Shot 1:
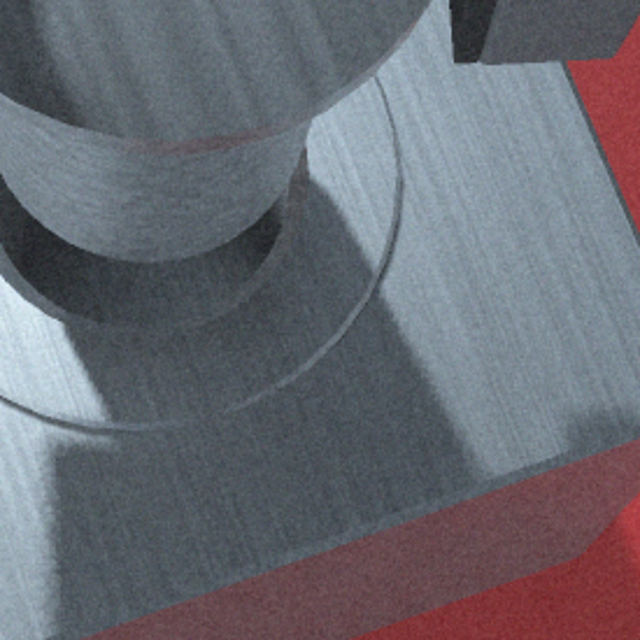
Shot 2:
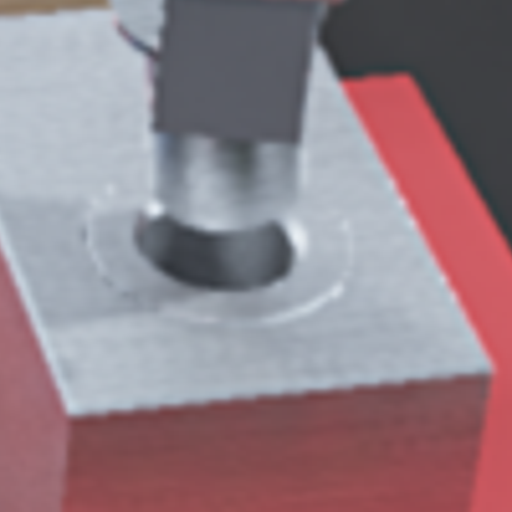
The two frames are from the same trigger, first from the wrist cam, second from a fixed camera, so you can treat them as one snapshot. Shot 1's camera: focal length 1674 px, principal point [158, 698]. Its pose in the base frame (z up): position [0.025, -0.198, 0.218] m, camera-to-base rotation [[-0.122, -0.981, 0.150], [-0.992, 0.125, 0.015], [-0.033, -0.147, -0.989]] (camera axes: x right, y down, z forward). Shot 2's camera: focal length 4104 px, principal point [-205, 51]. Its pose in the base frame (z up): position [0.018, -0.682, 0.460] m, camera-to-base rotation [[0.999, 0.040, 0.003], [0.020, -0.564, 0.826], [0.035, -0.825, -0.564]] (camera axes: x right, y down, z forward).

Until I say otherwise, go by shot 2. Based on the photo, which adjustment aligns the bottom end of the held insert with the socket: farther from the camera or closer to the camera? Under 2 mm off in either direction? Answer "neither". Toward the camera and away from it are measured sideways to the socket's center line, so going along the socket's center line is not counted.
neither
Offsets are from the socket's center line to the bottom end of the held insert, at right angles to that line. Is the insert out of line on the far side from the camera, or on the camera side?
On the camera side, 1.1 mm.
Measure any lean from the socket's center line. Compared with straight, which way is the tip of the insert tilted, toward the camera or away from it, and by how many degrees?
Away from the camera, 4°
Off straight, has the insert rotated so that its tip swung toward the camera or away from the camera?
Away from the camera
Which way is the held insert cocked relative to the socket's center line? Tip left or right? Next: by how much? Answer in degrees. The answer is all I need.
Right, 7 deg
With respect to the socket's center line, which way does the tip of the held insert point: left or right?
Right
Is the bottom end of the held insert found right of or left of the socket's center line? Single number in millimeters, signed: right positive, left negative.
0.0
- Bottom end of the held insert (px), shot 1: [146, 99]
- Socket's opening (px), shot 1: [137, 174]
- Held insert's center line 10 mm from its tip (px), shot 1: [150, 37]
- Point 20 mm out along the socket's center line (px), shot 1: [122, 29]
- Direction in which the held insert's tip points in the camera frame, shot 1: [-0.03, 0.03, 1.00]
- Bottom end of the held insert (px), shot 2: [226, 181]
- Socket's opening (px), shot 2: [219, 238]
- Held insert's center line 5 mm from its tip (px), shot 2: [225, 154]
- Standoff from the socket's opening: 11.3 mm
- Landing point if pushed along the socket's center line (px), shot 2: [219, 243]
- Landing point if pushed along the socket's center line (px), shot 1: [152, 174]
